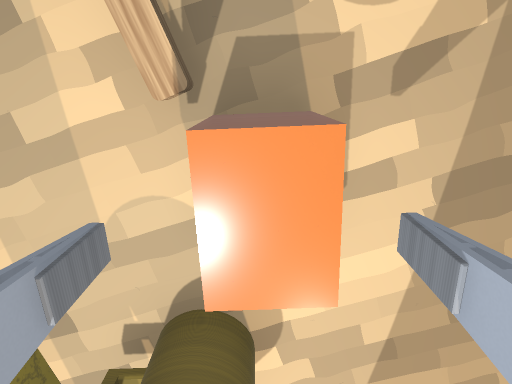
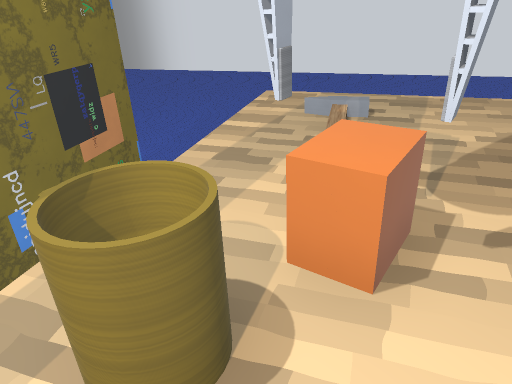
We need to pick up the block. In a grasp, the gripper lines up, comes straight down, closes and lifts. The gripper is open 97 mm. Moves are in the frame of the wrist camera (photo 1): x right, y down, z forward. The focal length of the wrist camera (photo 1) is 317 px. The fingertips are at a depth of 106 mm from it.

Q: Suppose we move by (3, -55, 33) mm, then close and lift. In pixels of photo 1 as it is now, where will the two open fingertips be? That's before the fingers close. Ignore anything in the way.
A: (150, 105) and (370, 97)

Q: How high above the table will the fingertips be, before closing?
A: 47 mm

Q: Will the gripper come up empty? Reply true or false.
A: true
